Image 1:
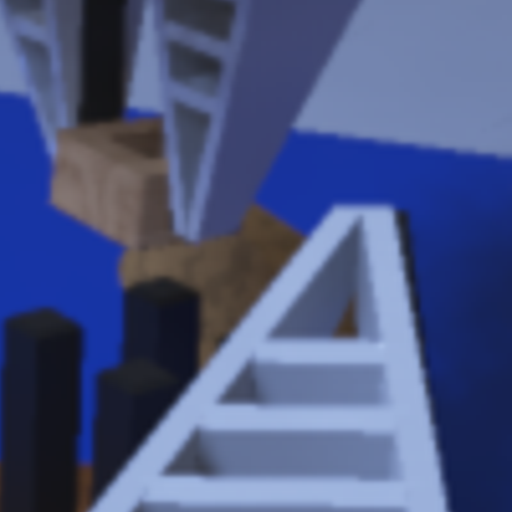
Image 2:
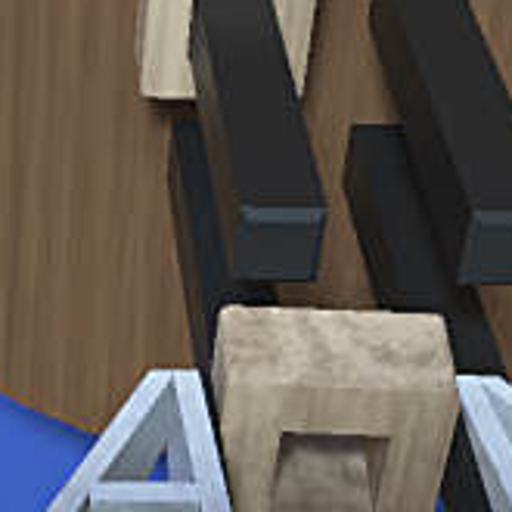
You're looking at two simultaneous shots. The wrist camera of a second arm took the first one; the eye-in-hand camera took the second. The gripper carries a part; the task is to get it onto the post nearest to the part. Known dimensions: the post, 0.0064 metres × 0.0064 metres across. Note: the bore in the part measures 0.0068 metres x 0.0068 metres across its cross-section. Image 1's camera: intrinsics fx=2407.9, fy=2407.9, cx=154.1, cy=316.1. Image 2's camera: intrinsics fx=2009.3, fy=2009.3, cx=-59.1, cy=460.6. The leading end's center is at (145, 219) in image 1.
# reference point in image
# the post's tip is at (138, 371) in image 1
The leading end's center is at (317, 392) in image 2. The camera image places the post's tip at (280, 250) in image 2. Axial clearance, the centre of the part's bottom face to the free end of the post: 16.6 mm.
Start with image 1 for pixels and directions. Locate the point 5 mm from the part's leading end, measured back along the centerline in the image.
(151, 172)

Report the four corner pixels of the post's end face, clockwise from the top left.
(105, 368), (142, 357), (171, 374), (134, 385)

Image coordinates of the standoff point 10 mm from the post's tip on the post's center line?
(142, 281)

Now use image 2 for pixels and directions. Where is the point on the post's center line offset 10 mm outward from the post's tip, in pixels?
(297, 330)

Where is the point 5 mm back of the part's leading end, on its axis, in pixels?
(323, 442)

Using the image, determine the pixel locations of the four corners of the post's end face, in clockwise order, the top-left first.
(249, 221), (318, 222), (309, 279), (242, 278)

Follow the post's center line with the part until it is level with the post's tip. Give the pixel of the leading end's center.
(285, 255)

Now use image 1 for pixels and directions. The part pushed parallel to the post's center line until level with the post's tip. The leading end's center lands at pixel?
(138, 368)

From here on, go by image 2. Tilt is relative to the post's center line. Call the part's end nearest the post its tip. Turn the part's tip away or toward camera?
away

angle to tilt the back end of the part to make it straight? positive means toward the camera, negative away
+3°

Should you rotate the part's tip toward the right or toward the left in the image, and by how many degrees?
Toward the left, 3°

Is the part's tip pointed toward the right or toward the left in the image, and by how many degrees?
Toward the right, 3°

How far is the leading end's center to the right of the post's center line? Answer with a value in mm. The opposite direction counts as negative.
0.3

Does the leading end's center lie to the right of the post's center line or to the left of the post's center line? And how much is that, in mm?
right, 0.3 mm

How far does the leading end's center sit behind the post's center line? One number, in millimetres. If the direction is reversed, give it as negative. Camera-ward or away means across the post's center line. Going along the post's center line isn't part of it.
0.5

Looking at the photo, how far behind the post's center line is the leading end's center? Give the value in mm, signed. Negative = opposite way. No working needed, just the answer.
0.5

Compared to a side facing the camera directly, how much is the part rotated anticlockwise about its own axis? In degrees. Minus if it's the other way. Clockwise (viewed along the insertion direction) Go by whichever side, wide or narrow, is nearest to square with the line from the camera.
-14
